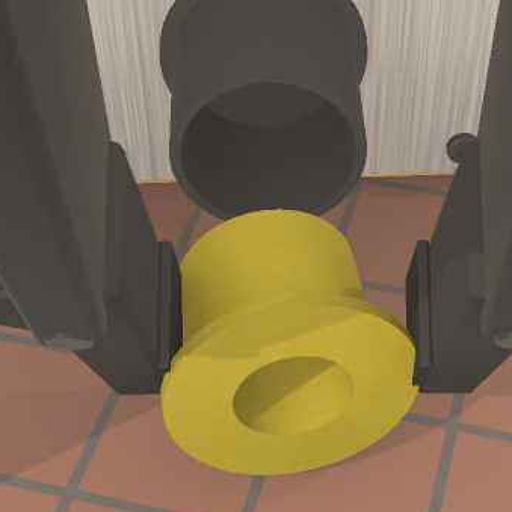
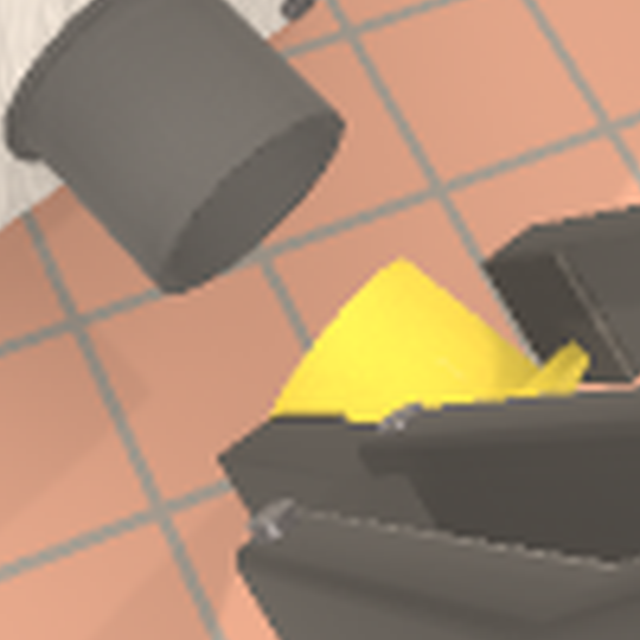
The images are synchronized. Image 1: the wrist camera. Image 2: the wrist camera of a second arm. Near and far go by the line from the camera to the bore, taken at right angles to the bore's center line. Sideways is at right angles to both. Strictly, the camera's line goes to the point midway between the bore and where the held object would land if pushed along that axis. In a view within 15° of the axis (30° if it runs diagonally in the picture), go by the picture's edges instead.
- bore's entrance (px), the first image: (268, 155)
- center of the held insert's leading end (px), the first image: (266, 276)
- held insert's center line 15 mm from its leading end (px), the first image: (285, 360)
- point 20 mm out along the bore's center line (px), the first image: (273, 257)
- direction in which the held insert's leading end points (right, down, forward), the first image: [-0.18, -0.75, 0.64]
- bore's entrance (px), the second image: (252, 203)
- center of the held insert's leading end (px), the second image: (338, 346)
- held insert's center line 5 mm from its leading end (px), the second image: (374, 377)
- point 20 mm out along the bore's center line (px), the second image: (382, 339)
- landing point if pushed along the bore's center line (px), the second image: (238, 241)
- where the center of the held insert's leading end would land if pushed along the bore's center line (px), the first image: (262, 196)

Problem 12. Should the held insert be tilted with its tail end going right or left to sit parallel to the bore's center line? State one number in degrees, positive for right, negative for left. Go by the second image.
-7

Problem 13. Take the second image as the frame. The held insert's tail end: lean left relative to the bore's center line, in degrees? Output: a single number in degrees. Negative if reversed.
-7

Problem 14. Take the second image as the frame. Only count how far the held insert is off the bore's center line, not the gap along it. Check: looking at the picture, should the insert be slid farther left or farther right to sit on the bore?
Farther right

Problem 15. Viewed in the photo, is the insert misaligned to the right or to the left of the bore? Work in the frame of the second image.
Left

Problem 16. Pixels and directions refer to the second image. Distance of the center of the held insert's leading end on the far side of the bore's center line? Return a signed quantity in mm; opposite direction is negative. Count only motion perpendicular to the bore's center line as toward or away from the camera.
6.5

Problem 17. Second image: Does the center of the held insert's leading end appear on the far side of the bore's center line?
yes

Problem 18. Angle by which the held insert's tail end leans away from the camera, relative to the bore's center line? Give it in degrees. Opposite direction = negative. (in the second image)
3

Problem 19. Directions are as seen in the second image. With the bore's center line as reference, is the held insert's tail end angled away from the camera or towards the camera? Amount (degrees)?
3° away
